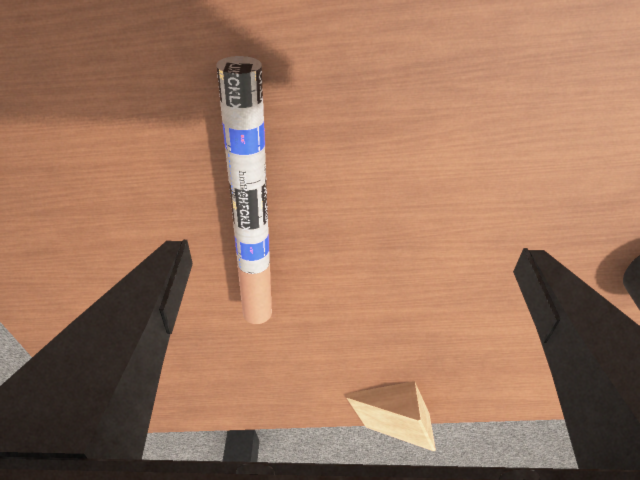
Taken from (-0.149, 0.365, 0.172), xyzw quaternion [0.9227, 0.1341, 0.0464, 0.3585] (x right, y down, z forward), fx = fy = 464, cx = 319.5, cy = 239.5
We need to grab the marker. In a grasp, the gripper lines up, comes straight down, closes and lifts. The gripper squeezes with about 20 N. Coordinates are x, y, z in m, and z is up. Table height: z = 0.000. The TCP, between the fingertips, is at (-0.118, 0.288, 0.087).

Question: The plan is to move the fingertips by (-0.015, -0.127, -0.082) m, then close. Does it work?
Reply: Yes

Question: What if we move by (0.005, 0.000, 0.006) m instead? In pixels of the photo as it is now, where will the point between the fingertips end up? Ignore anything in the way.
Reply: (374, 276)

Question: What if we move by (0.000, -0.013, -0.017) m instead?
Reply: (338, 245)

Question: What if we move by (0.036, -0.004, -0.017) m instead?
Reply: (460, 250)

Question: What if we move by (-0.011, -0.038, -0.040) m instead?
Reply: (286, 243)

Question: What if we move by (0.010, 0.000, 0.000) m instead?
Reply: (391, 263)

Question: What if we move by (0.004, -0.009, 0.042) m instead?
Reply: (367, 431)

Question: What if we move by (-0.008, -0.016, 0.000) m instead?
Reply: (308, 289)
